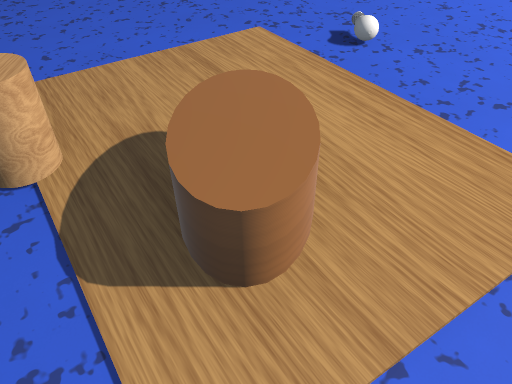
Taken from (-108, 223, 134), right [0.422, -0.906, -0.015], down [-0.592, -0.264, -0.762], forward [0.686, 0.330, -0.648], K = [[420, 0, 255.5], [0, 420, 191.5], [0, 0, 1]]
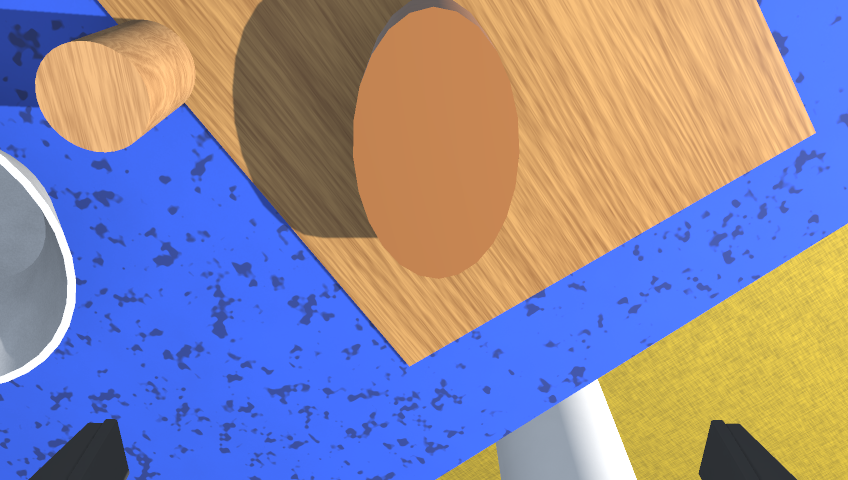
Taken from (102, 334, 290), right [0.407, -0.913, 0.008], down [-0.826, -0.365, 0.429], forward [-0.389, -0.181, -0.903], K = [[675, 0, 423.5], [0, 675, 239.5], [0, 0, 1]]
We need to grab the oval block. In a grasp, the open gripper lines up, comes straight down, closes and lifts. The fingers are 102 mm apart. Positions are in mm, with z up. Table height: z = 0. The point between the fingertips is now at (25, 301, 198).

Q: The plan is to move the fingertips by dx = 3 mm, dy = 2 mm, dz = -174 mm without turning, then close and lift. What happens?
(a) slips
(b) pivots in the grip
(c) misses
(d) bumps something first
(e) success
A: e

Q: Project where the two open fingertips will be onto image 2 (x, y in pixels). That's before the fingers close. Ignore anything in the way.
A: (289, 136) and (539, 138)

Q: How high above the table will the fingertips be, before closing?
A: 24 mm

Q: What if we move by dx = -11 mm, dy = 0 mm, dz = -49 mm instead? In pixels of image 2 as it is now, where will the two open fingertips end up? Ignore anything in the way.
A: (192, 336) and (602, 337)
